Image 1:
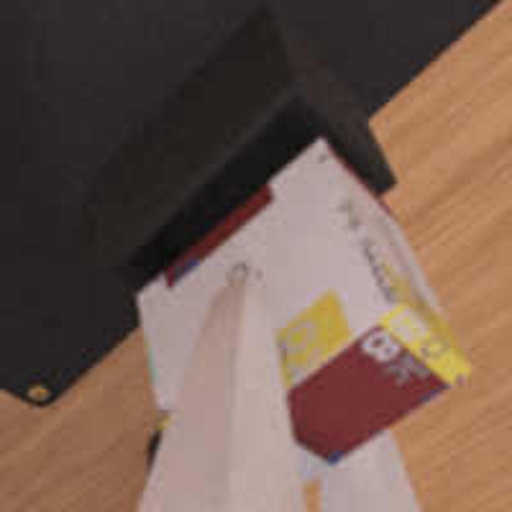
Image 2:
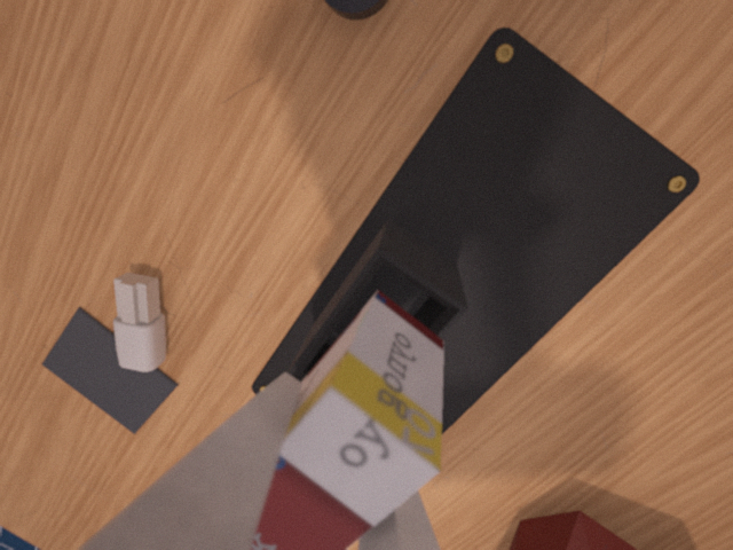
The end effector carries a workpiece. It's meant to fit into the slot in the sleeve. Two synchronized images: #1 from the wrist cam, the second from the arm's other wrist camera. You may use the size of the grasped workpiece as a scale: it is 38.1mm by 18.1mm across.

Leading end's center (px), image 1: (262, 251)
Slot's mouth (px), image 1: (246, 228)
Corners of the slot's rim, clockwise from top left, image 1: (125, 270), (295, 110), (370, 184), (205, 326)
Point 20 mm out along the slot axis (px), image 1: (265, 302)
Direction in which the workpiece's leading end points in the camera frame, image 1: [-0.23, -0.73, 0.64]
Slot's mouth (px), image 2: (369, 346)
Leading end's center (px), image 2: (360, 371)
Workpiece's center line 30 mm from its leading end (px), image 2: (321, 470)
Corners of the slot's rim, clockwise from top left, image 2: (382, 266), (447, 311), (358, 413), (300, 376)
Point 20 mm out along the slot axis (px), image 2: (357, 396)
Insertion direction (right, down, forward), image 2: [0.14, -0.34, 0.93]
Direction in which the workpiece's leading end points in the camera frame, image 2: [0.21, -0.30, 0.93]
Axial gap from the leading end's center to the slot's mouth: 9 mm
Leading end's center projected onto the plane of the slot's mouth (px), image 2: (365, 351)
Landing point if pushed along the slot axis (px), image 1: (254, 220)
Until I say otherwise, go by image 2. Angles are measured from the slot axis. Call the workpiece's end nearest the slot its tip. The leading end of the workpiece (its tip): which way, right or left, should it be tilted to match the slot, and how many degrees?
Left, 4°
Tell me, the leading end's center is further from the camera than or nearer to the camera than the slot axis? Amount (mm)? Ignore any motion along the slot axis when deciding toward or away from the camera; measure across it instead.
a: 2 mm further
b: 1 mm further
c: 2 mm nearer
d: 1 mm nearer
a
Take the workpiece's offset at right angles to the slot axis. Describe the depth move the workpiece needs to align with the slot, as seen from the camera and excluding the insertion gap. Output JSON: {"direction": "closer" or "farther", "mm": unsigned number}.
{"direction": "closer", "mm": 2}
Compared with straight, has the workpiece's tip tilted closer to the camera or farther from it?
Farther from the camera.
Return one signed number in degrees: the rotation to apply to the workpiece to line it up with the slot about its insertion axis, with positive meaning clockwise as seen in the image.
-2
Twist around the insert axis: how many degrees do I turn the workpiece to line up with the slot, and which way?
2°, counterclockwise
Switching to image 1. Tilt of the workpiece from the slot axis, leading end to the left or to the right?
Left
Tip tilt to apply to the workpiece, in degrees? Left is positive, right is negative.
-3°
